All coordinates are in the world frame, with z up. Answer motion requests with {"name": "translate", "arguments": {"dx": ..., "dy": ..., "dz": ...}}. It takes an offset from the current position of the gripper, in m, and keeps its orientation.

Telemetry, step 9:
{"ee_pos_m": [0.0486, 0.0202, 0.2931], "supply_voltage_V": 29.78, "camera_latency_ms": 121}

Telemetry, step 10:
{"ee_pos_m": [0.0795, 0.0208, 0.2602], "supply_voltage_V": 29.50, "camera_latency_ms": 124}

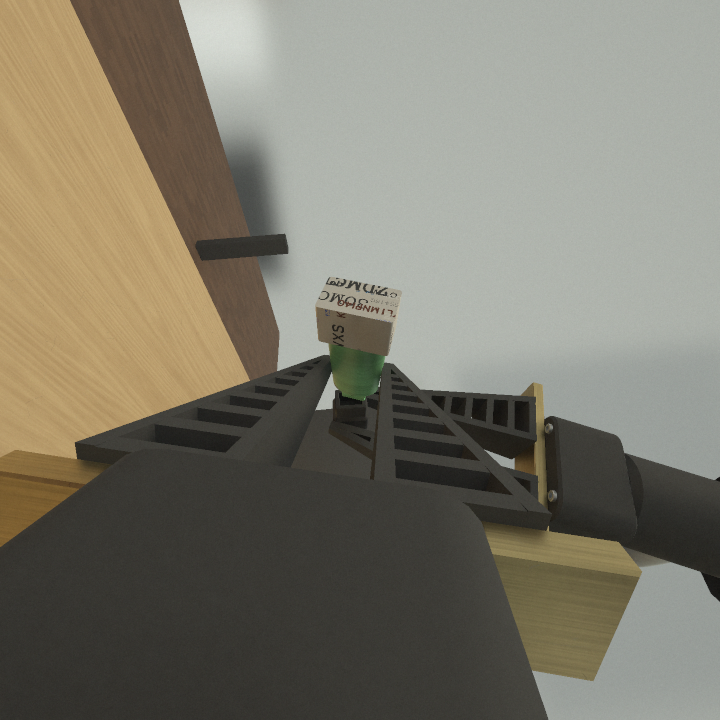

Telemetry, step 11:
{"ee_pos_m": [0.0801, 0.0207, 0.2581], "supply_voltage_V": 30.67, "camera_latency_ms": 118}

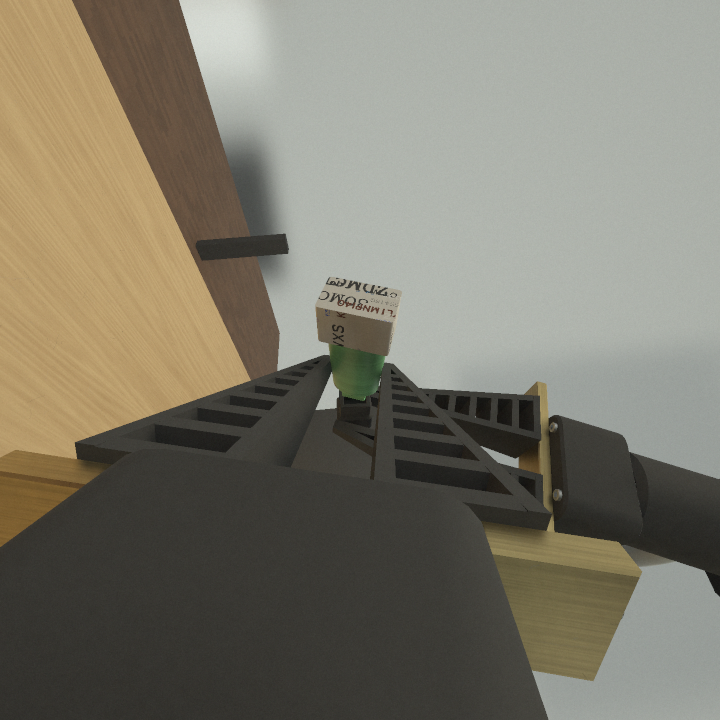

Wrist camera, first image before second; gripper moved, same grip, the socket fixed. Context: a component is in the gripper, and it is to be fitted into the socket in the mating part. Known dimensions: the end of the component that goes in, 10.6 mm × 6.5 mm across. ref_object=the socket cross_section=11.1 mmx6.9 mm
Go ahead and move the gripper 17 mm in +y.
{"name": "translate", "arguments": {"dx": 0.0000, "dy": 0.0170, "dz": 0.0000}}
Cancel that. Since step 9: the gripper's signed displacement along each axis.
[0.0315, 0.0005, -0.0350]
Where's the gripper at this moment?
[0.0801, 0.0207, 0.2581]
